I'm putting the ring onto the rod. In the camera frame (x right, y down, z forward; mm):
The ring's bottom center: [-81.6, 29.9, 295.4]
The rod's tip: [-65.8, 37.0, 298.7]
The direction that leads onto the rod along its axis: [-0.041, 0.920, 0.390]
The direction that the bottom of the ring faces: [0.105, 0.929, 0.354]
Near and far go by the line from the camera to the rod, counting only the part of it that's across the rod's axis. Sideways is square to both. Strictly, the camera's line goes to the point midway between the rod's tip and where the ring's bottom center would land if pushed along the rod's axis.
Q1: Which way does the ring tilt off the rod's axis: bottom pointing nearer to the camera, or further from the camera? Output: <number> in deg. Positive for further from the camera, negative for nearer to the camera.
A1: -4.2
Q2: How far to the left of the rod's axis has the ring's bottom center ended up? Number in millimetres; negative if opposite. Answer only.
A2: 16
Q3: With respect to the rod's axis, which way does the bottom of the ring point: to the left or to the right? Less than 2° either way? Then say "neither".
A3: right
